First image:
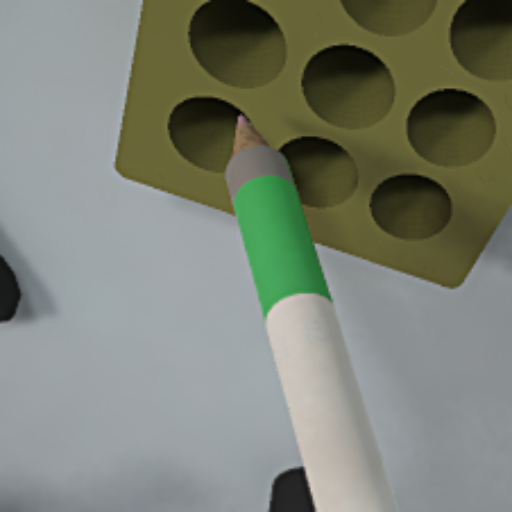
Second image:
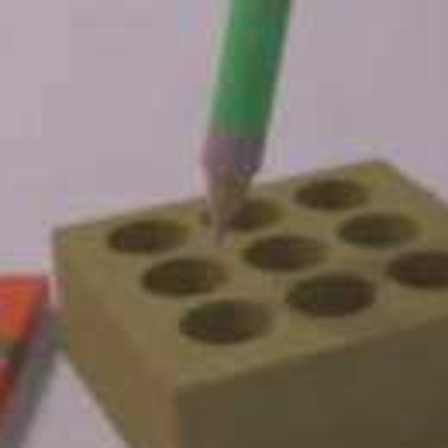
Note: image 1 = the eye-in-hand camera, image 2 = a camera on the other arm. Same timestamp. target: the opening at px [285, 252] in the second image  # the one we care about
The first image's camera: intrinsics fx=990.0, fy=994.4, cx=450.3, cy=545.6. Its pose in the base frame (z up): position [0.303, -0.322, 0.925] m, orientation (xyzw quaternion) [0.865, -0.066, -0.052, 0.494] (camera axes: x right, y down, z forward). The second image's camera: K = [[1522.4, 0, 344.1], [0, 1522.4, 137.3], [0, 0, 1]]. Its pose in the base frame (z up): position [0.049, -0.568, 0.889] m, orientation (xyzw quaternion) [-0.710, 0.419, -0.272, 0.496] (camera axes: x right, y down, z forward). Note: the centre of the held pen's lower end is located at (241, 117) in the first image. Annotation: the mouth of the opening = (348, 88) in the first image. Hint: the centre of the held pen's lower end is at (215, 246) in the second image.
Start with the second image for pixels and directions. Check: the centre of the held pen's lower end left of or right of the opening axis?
Left
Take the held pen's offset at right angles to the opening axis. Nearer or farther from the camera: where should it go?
farther
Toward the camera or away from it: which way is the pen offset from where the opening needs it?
Toward
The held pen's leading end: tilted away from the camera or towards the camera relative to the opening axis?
Towards
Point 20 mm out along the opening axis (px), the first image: (339, 164)
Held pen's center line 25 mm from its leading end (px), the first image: (270, 217)
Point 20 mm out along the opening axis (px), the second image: (280, 152)
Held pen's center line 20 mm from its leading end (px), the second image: (236, 134)
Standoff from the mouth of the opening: 8.3 mm
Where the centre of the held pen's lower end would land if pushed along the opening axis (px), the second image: (218, 288)
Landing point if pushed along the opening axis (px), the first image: (247, 87)
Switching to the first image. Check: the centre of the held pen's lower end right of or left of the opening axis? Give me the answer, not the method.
Left
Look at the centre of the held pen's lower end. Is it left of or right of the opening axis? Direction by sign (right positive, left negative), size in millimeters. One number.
-17.2
